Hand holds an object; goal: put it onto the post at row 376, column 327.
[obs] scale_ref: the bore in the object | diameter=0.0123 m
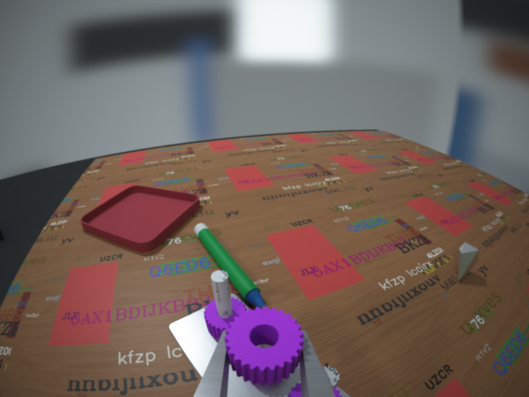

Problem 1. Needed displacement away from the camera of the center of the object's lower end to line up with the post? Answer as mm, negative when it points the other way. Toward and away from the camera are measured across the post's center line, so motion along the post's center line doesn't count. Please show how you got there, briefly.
Lower end at (264, 355), post at (327, 376)
Gap along the axis ≈ 7.0 mm
Pushed straight on, it lands at (264, 361)
Its miss has a component of 3.7 px away from the camera
Scale that way ≈ 1.8 px/mm
Offset = 3.7 / 1.8 = 2.1 mm
So: -2.1
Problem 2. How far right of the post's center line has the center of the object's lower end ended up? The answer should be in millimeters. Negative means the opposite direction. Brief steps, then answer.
Lower end at (264, 355), post at (327, 376)
Gap along the axis ≈ 7.0 mm
Pushed straight on, it lands at (264, 361)
Its miss has a component of 65.9 px left
Scale that way ≈ 2.1 px/mm
Offset = 65.9 / 2.1 = 31.4 mm
So: -31.4
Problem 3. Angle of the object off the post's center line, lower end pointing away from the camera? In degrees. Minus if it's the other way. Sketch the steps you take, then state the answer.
If it were straight, the object would be seen about 28° from end-on
It's seen about 29° from end-on
Its tail end leans 29 - 28 = 1° away from the camera, so its lower end points toward the camera
So: -1
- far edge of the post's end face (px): (329, 366)
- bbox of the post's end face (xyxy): [316, 366, 339, 386]
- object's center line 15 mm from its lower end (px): (264, 338)
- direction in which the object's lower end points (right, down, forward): [0.00, 0.90, 0.45]
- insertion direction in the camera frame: [0.00, 0.89, 0.45]
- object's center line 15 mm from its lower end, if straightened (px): (264, 338)
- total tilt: 0°
